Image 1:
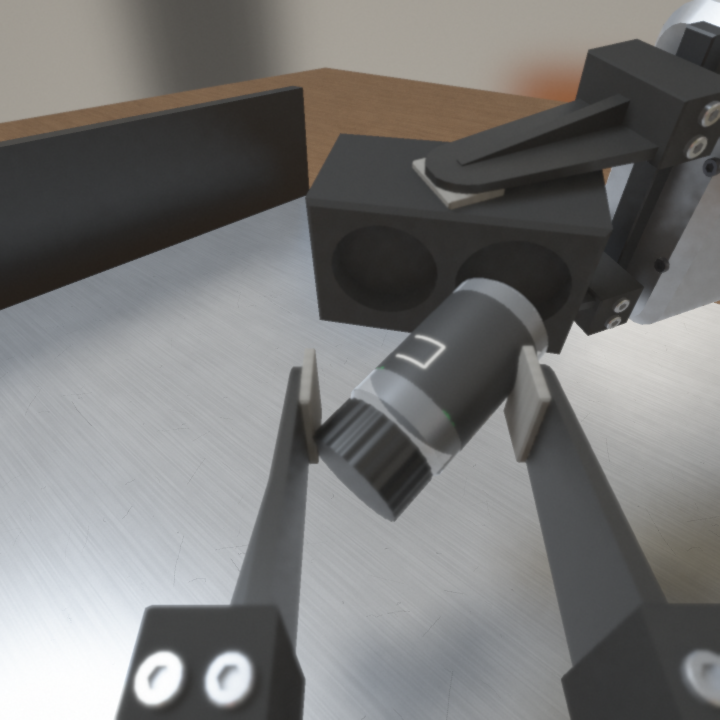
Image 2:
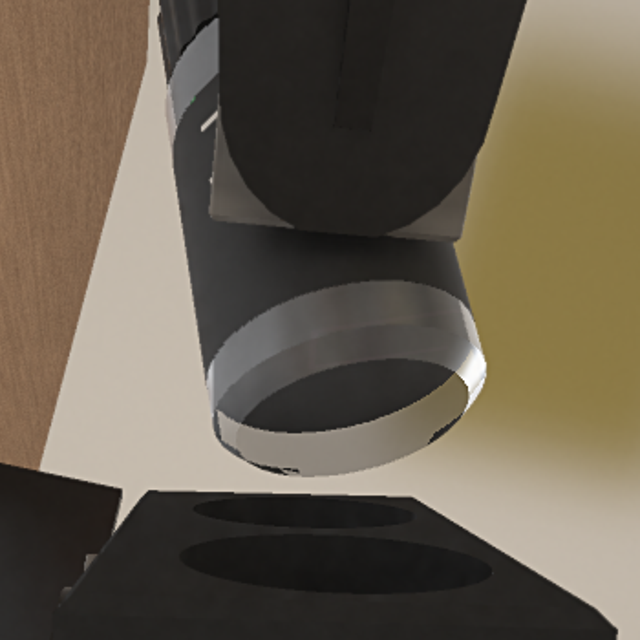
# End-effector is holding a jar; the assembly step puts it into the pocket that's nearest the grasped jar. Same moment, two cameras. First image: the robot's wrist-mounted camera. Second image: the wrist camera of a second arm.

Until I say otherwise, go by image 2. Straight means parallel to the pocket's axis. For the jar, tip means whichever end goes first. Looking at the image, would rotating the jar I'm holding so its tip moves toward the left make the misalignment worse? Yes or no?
No
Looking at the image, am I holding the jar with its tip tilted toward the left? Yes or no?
No
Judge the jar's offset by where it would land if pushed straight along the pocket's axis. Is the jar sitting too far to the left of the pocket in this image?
No
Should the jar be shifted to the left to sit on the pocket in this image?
Yes
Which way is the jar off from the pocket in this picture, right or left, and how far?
Right, 1 mm
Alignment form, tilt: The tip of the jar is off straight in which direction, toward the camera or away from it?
The tip is off straight by 30° toward the camera.
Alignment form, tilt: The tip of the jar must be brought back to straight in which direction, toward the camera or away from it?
The tip must be brought back 30° away from the camera.
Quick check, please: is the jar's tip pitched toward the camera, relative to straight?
Yes
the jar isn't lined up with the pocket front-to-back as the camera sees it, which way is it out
back, away from the camera
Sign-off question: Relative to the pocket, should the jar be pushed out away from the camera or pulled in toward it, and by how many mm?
In toward the camera, 2 mm
